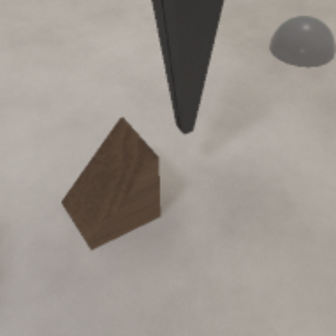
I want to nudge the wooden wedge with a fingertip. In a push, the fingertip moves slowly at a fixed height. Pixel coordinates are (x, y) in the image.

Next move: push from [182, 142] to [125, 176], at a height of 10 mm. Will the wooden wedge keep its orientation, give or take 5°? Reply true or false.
false
